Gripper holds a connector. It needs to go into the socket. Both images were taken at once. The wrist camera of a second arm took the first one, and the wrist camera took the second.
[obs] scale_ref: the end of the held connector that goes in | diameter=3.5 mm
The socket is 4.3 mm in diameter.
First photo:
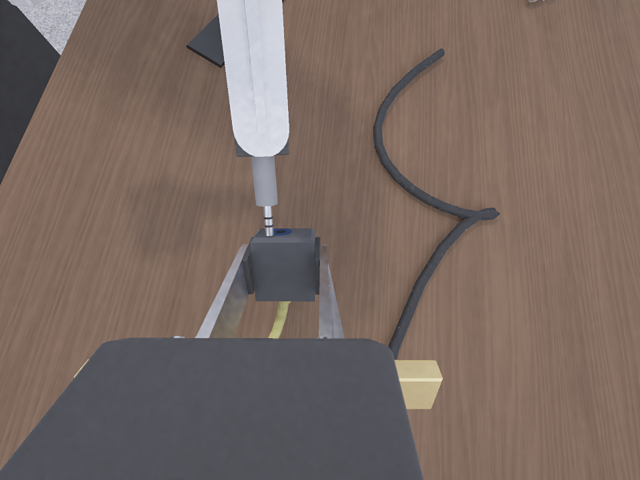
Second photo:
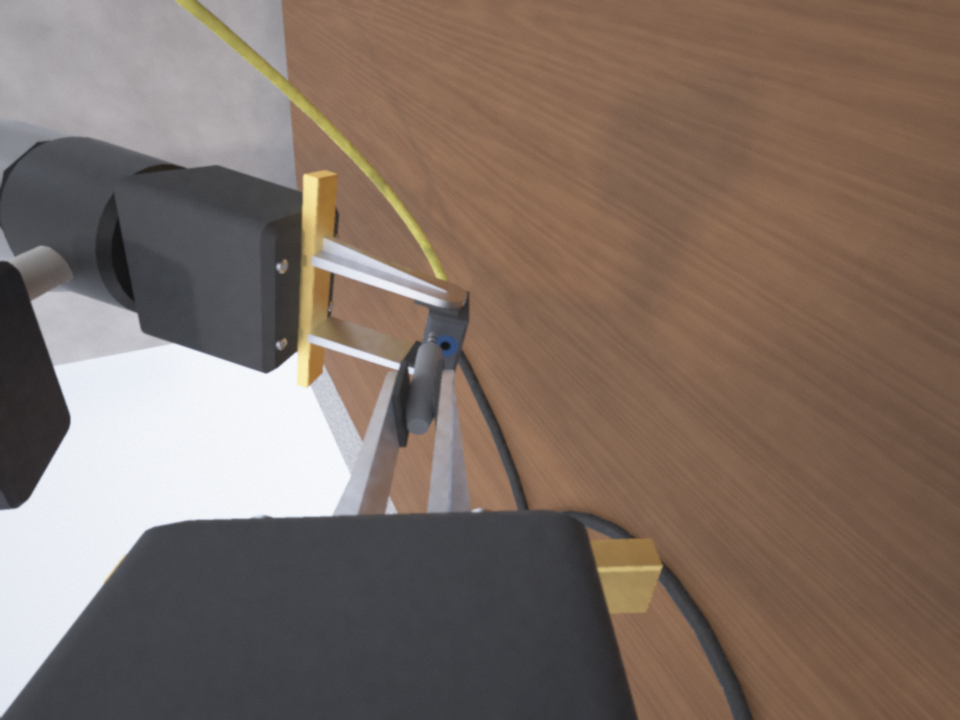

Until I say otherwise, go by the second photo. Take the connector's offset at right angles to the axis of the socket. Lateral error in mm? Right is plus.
-5 mm
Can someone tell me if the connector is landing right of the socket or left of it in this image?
It's landing left of it.
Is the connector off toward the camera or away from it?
toward
